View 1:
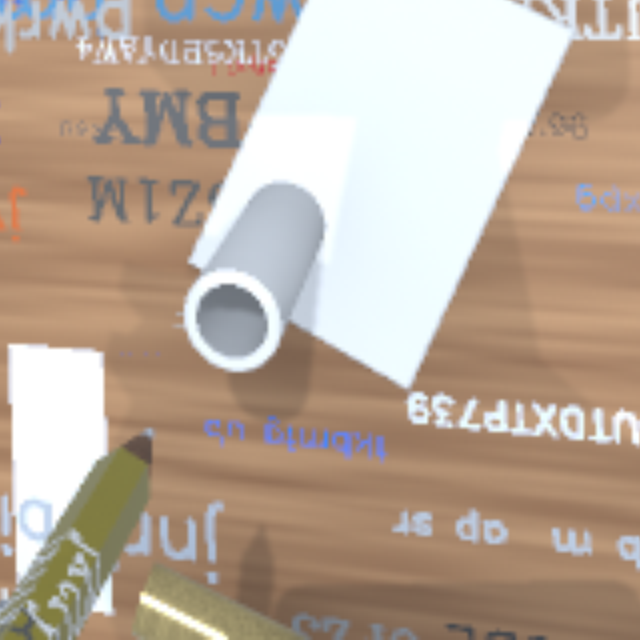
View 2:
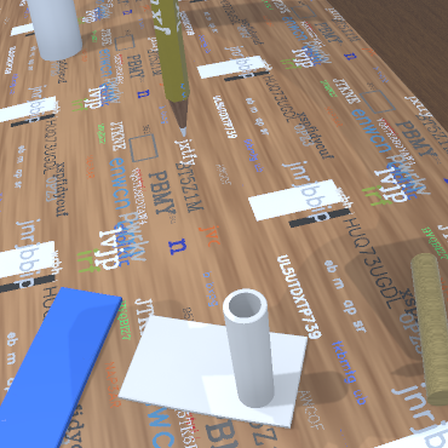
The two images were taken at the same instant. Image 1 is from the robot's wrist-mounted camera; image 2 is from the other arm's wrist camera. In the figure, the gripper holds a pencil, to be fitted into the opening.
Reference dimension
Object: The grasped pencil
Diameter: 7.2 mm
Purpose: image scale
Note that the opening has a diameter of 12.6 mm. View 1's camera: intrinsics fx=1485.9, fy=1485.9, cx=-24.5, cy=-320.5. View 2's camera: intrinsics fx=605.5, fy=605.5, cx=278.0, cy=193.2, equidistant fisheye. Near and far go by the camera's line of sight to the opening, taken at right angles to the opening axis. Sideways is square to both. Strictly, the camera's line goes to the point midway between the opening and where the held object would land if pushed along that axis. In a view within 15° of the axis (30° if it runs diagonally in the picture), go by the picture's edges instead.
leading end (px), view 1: (150, 431)
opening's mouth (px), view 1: (231, 321)
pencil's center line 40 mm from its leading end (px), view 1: (60, 588)
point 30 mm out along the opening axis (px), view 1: (198, 383)
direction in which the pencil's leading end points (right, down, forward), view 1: [0.34, 0.08, 0.94]
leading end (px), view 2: (184, 135)
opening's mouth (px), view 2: (244, 305)
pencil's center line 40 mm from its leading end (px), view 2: (165, 12)
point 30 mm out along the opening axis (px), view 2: (238, 251)
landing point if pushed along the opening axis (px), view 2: (213, 304)
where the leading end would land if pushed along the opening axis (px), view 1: (252, 254)

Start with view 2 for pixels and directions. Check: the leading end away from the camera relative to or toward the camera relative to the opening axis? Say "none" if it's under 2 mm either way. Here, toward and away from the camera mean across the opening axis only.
away
